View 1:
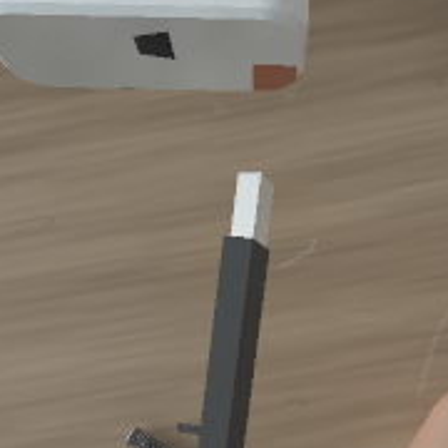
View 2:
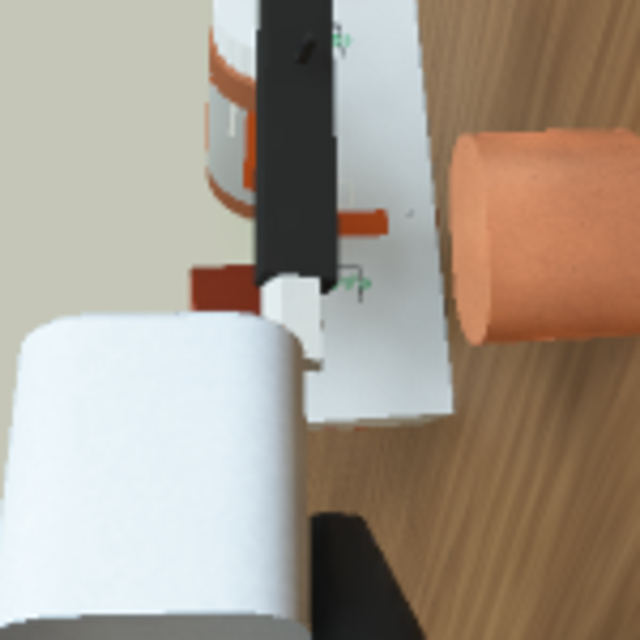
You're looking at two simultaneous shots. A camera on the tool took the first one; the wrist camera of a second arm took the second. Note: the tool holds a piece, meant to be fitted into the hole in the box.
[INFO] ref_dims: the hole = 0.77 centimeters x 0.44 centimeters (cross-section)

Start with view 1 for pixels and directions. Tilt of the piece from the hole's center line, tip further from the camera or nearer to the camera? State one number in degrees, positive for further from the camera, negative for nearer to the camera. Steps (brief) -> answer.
If it were straight, the piece would be seen about 75° from end-on
It's seen about 75° from end-on
Its back end leans 75 - 75 = 0°
So: 0
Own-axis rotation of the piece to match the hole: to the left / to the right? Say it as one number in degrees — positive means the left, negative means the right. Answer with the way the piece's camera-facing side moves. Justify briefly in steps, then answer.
Across its tip, its midline runs from (243, 177) to (267, 178)
Matched to the hole, that would run from (242, 176) to (268, 180)
So it's rolled about 17° to the left
So: -17
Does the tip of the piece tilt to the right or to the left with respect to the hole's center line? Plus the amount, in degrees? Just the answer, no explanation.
right, 6°
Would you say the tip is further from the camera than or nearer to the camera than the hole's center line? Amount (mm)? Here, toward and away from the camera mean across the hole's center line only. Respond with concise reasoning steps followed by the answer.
View 1: tip at (255, 178), hole at (154, 45)
View 2: tip at (296, 364), hole at (143, 423)
Let g be the gap along the axis, d the offset away from view 1's camera, and s the offset to the right in view 1
s ≈ 13.6 mm
In view 1 it looks 16.0 mm out along the axis: 0.92 g + 0.4 d - 0.03 s = 16.0
In view 2 it looks 15.5 mm across the axis (right is positive): 0.98 d + 0.2 s = 15.5
Solving: g = 12.2 mm, d = 13.0 mm
So: further, 13.0 mm
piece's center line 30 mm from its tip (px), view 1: (229, 387)
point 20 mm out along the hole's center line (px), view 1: (151, 208)
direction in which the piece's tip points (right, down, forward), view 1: [0.13, -0.99, -0.02]
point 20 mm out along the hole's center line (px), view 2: (153, 237)
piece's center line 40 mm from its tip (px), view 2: (294, 46)
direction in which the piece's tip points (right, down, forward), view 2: [0.02, 0.89, -0.46]
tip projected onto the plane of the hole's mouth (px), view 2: (298, 473)
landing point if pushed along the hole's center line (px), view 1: (256, 92)
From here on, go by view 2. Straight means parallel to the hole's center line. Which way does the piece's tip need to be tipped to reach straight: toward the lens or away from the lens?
Toward the lens, by 6°.
